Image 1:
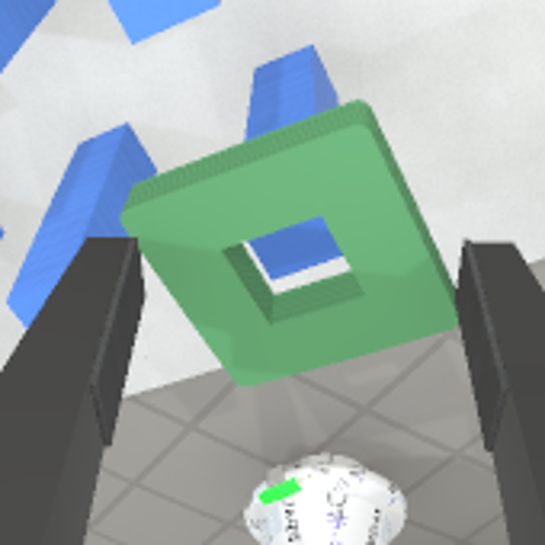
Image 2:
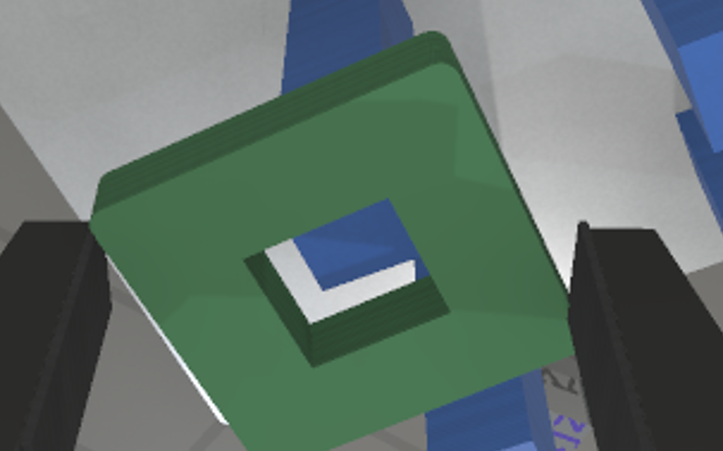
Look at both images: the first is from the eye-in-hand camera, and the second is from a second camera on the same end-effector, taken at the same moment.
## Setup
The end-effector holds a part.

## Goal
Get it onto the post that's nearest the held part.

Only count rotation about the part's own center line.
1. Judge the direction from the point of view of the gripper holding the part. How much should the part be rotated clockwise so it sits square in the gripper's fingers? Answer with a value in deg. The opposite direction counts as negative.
26
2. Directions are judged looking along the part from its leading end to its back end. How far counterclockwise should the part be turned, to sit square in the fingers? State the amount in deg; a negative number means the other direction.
26
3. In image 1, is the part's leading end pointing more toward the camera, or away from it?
Away
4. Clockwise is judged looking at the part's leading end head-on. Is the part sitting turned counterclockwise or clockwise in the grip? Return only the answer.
Clockwise
